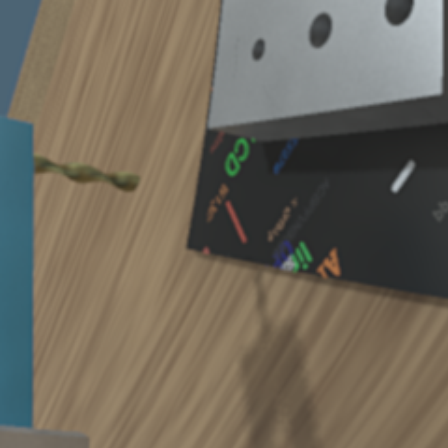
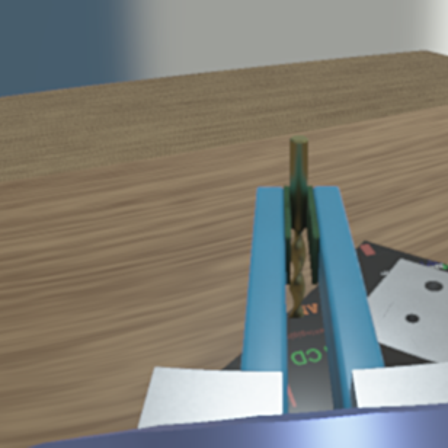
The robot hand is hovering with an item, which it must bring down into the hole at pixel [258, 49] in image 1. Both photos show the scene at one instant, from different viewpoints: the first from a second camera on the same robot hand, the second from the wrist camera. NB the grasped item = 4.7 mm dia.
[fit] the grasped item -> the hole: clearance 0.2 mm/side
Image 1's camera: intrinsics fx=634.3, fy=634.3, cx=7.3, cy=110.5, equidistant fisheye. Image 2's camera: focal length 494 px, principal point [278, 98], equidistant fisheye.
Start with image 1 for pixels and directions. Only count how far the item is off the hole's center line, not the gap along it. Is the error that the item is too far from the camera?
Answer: Yes

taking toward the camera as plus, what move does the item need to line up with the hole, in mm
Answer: +18.5 mm

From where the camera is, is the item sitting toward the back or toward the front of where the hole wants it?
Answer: back

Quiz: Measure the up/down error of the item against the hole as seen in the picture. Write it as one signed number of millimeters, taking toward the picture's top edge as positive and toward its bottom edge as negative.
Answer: -35.9 mm
